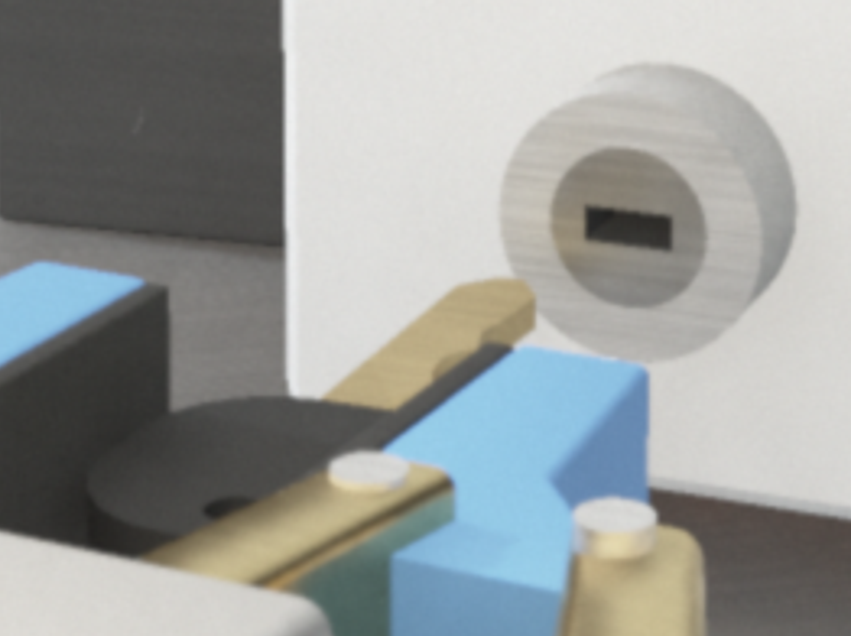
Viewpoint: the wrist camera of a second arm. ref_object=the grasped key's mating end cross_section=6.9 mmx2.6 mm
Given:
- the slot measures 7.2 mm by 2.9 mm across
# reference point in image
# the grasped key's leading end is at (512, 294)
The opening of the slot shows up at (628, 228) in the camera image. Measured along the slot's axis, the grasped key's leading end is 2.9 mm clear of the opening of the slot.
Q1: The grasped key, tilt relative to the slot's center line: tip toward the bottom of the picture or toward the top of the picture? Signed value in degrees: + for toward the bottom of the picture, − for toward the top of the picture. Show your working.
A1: Tip at (512, 294)
30 mm back along its center line: (353, 432)
If it were straight, that would be at (352, 429)
The difference has a component of 3.2 px toward the bottom of the picture
At about 13.76 px/mm, that's 3.2 / 13.76 = 0.2 mm
Its rear end leans asin(0.2 / 30) = 0° that way
=> 0
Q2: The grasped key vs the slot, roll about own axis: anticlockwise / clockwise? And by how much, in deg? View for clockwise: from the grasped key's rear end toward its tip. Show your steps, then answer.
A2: Across its tip, its midline runs from (512, 278) to (512, 310)
Matched to the slot, that would run from (512, 278) to (512, 310)
So it's rolled about 0°
=> 0 degrees
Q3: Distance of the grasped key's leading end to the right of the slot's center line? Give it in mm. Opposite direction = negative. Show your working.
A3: Tip at (512, 294), slot at (628, 228)
Gap along the axis ≈ 2.9 mm
Pushed straight in, it lands at (526, 282)
Its miss has a component of 102.6 px to the left
Scale that way ≈ 12.11 px/mm
Offset = 102.6 / 12.11 = 8.5 mm
=> -8.5
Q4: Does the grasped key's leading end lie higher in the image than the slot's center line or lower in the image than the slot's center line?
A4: lower
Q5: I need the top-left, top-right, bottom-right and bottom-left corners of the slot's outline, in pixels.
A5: (584, 204), (672, 215), (672, 251), (584, 240)
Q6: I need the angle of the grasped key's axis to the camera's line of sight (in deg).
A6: 29 degrees
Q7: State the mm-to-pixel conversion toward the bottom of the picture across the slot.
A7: 12.4
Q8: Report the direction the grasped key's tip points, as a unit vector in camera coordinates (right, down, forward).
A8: [0.38, -0.14, 0.91]
